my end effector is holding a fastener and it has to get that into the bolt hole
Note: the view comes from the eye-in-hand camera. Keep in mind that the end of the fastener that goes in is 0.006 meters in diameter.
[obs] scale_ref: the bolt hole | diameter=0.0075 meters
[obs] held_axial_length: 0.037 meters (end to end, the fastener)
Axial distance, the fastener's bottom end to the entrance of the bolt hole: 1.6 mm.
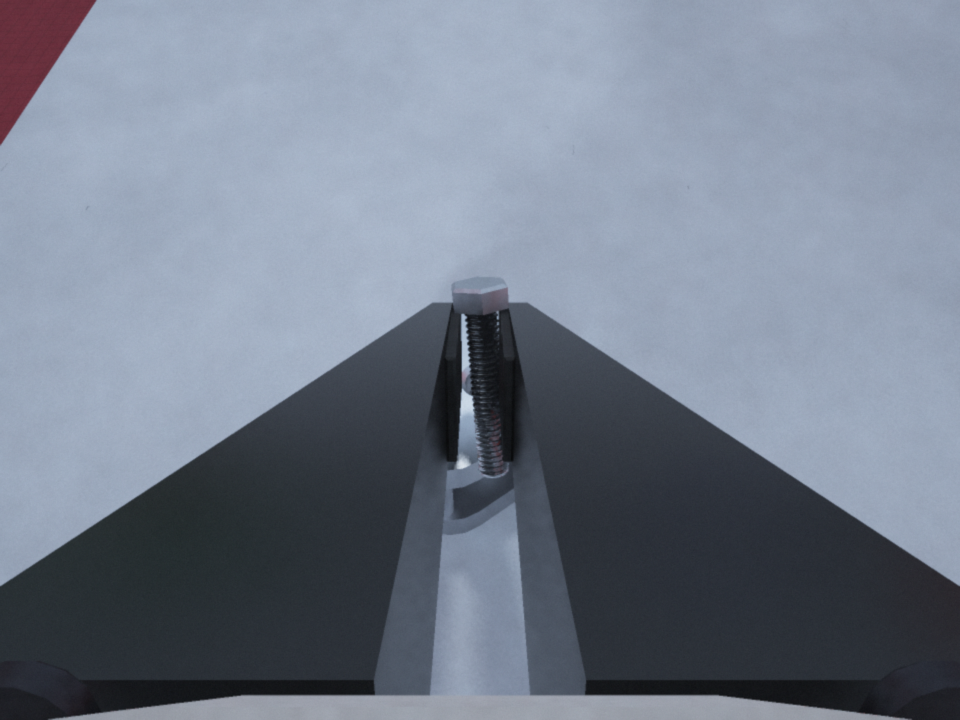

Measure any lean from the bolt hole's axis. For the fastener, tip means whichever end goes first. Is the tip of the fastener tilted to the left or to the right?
The tip is tilted to the right.
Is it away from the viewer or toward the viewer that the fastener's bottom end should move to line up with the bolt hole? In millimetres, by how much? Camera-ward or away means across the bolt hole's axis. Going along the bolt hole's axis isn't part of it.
22.7 mm away
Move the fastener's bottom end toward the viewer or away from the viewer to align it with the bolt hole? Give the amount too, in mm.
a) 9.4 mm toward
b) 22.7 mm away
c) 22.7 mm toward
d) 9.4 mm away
b
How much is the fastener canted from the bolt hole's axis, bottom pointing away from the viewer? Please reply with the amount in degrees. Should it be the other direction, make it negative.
-31.7
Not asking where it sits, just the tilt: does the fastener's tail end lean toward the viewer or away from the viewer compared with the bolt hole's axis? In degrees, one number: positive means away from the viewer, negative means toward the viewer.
31.7
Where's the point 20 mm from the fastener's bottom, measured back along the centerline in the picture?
[485, 373]
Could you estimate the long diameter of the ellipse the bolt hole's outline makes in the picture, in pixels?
35
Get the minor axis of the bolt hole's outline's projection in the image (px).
28
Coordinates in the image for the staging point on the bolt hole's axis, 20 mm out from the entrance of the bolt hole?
[482, 317]
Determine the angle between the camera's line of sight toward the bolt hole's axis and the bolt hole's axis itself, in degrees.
36.2
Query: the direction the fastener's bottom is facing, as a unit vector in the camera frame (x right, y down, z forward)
[0.08, 0.93, 0.35]
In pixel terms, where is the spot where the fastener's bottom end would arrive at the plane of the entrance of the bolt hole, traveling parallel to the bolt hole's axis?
[493, 474]
